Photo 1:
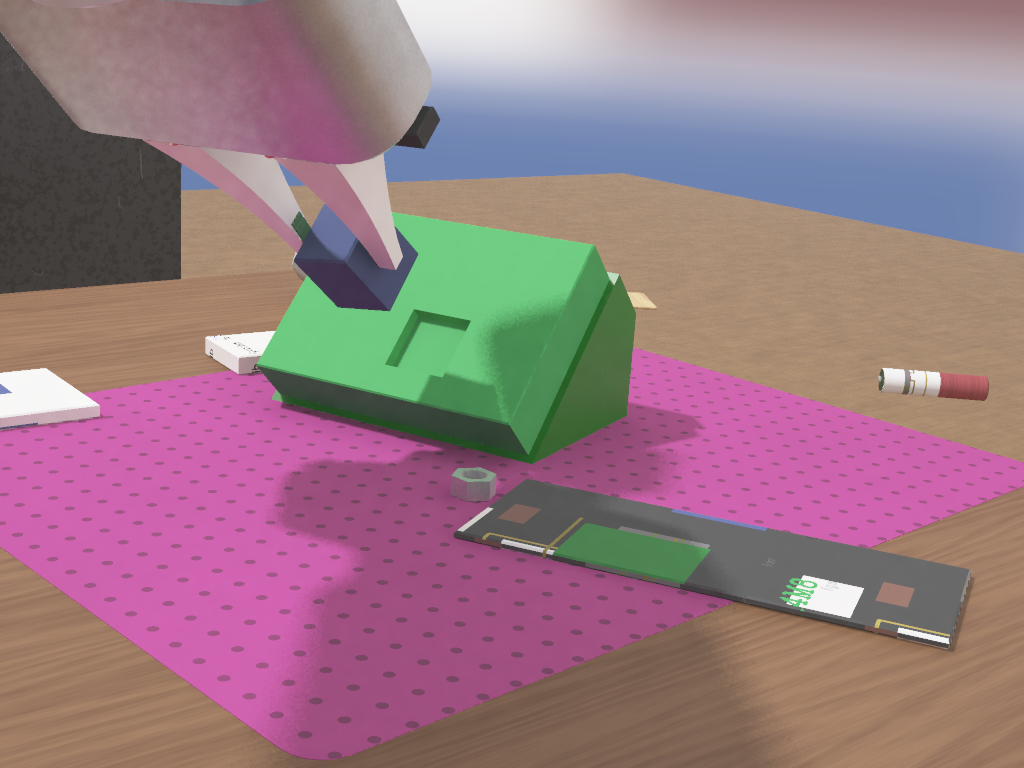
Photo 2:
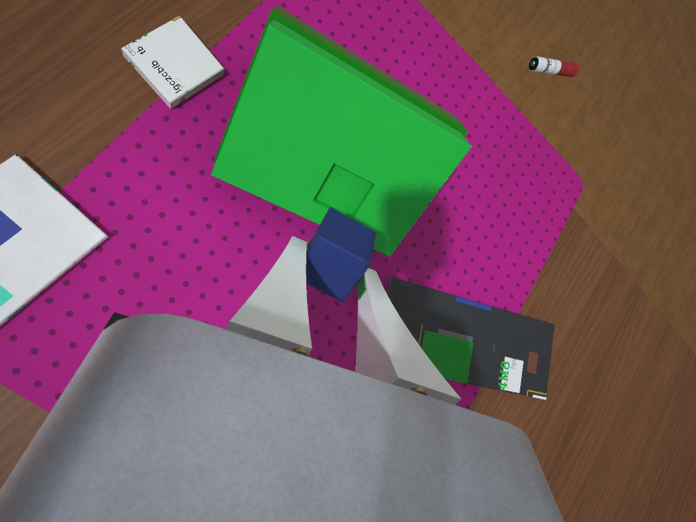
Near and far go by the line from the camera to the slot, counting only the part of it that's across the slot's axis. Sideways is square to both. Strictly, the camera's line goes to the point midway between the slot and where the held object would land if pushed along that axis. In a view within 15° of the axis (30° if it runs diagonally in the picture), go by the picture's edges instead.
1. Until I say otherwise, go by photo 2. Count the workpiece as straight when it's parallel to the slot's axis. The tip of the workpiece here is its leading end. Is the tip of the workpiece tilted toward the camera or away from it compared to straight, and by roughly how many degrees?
Away from the camera, 4°
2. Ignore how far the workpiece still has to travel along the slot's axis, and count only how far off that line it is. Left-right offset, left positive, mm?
2 mm
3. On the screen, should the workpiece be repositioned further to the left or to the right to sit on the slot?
It should be repositioned further to the right.
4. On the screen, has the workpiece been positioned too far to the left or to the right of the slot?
It has been positioned too far to the left.
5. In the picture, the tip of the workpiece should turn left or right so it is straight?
left
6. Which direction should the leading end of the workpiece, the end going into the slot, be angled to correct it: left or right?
left
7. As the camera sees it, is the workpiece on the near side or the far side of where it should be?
the far side
